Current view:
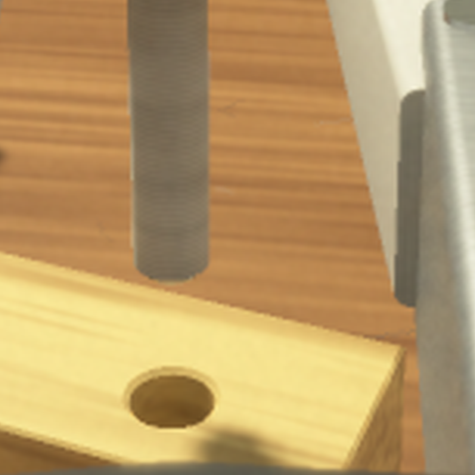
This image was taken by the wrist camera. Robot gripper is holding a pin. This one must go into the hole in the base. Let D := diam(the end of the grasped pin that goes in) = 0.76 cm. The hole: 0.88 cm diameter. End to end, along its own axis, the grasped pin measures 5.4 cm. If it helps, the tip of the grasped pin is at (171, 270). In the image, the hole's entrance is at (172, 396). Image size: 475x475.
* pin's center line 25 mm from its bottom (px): (168, 39)
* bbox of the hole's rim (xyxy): [128, 369, 215, 425]
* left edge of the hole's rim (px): (128, 397)
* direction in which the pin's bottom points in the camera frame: [0.01, 0.95, 0.32]
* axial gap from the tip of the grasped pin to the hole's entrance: 15.2 mm
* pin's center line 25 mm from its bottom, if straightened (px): (168, 39)
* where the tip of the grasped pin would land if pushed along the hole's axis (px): (173, 400)
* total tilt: 0 degrees
